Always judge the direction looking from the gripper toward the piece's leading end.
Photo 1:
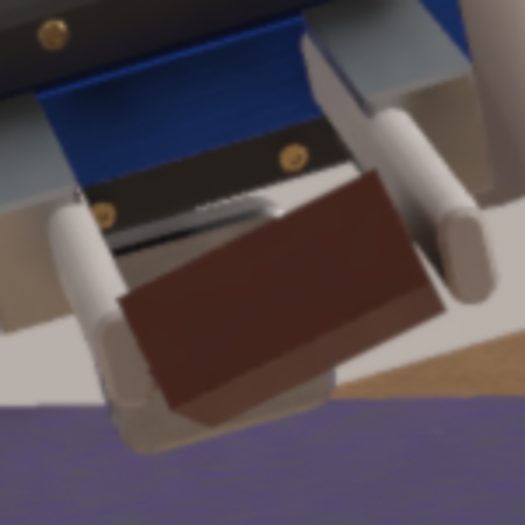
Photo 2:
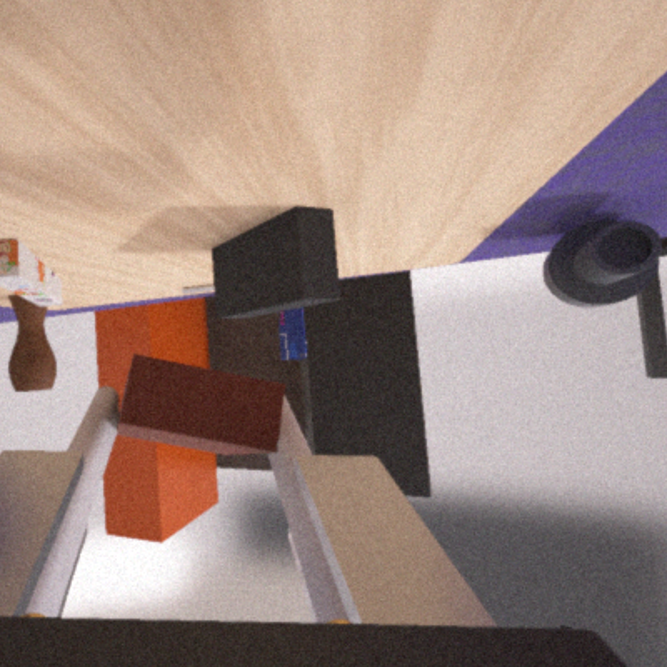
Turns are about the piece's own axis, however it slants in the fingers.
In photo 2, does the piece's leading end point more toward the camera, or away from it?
Away
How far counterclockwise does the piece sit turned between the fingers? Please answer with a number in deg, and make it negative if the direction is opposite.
-9
